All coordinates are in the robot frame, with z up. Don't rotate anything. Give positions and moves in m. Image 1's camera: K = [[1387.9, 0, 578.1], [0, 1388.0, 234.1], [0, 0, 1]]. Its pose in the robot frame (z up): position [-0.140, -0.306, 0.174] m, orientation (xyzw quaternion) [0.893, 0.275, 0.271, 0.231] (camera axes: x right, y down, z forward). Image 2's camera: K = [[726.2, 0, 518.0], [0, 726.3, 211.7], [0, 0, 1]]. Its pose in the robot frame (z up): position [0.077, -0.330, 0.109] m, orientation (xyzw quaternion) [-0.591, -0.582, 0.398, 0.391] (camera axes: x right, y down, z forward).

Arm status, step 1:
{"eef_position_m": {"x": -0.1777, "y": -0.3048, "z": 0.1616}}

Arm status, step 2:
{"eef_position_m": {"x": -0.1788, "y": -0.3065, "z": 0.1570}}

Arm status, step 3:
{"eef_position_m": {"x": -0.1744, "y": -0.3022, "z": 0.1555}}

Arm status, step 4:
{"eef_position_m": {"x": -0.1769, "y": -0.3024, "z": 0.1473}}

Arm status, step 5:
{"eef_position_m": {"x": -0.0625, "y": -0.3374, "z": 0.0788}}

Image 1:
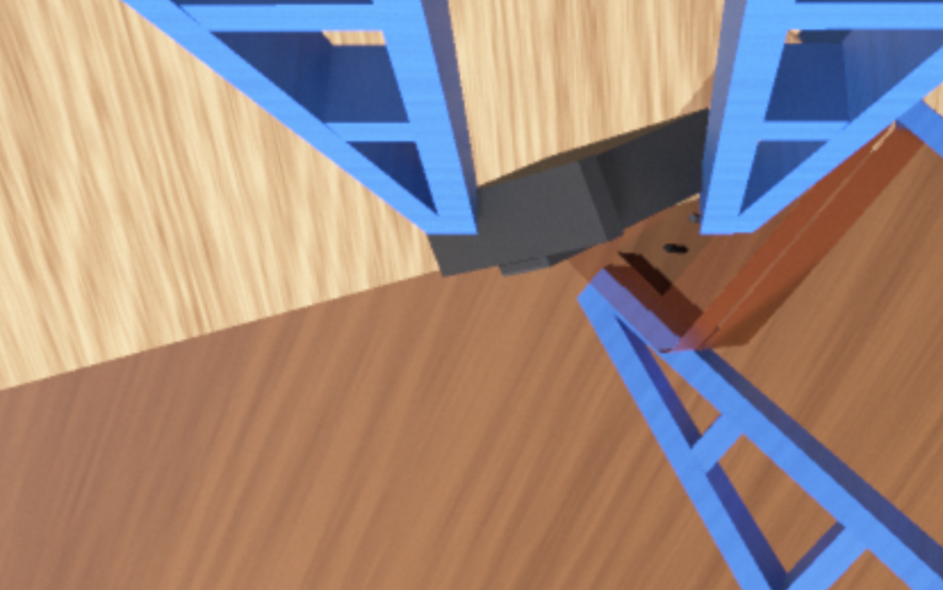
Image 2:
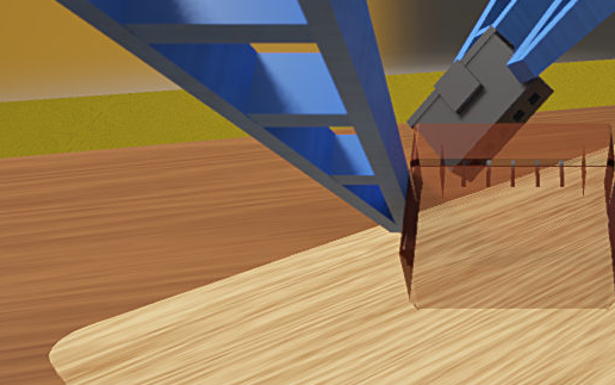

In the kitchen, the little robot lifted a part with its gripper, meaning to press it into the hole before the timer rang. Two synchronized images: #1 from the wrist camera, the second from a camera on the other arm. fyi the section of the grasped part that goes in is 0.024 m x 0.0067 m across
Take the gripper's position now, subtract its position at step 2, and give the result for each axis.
{"x": 0.1163, "y": -0.0309, "z": -0.0782}
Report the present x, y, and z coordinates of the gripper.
{"x": -0.0625, "y": -0.3374, "z": 0.0788}
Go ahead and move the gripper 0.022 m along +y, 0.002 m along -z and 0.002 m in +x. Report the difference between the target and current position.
{"x": 0.0020, "y": 0.0220, "z": -0.0020}
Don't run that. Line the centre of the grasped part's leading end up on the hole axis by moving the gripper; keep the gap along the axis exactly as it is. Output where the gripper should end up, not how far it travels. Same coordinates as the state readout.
{"x": -0.0603, "y": -0.3355, "z": 0.0825}
